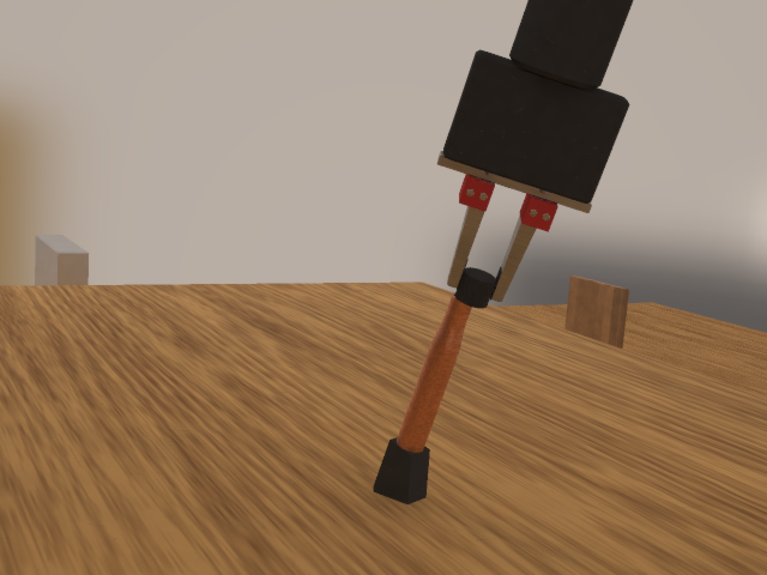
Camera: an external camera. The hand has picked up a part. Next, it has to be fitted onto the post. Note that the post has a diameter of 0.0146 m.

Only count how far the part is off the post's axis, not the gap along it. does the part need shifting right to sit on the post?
no

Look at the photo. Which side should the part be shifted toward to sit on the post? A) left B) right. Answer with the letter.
A

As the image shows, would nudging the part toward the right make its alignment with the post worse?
Yes
